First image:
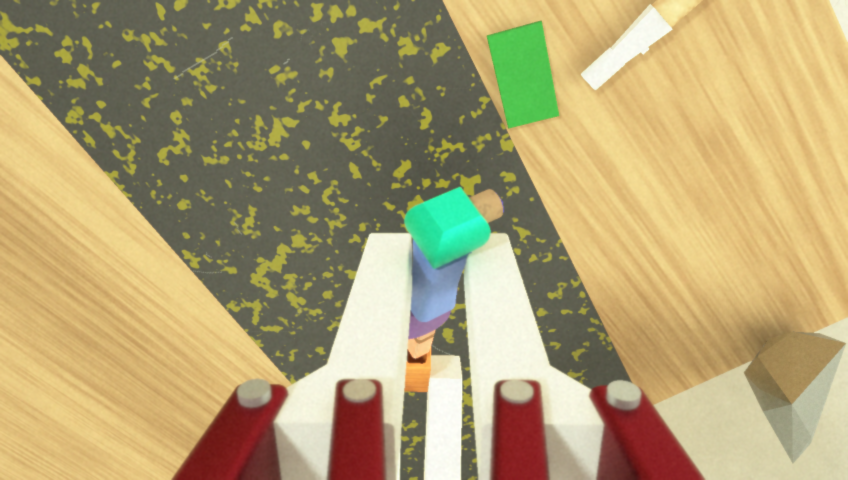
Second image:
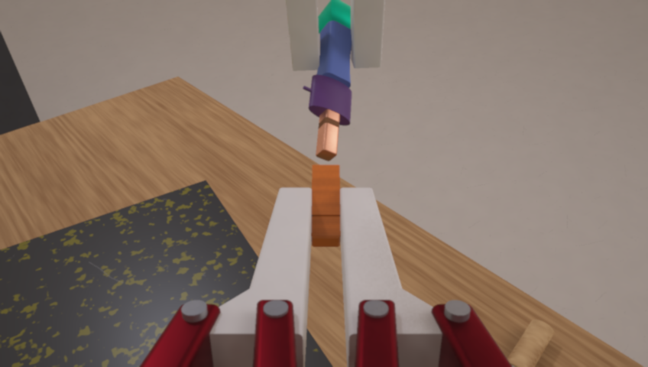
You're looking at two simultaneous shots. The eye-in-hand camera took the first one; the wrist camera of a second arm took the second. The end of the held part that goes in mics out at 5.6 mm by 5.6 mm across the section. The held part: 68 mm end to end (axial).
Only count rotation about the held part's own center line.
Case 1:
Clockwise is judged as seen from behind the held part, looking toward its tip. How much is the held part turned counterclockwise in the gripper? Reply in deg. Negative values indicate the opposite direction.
31.6
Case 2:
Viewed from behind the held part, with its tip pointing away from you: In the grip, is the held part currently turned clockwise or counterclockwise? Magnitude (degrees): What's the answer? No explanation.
31.6° counterclockwise
